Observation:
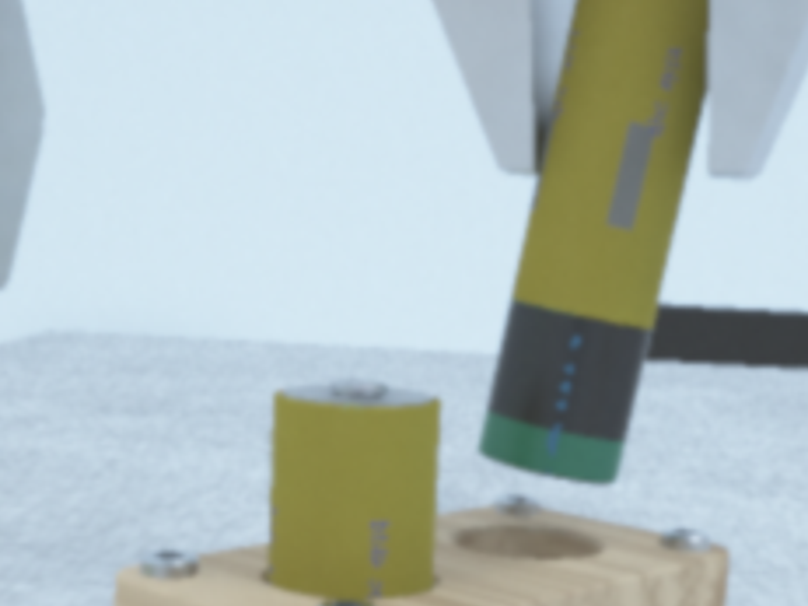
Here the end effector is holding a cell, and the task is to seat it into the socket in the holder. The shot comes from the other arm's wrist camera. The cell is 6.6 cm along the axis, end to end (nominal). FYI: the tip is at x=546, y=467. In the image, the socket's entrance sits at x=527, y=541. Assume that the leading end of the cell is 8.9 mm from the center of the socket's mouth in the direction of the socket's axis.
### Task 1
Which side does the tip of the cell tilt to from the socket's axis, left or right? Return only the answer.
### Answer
Left

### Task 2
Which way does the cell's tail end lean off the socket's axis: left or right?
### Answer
Right

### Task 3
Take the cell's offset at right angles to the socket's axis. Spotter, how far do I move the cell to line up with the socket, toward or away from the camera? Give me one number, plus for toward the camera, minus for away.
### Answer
+4.0 mm

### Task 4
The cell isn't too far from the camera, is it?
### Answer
Yes, it is.

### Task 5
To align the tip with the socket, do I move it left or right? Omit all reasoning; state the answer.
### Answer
Left

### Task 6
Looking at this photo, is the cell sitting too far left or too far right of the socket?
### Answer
It's sitting too far right.
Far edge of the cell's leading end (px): x=546, y=458
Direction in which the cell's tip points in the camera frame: [-0.21, 0.97, 0.14]
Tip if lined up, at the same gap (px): x=531, y=472
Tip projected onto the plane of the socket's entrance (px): x=542, y=536
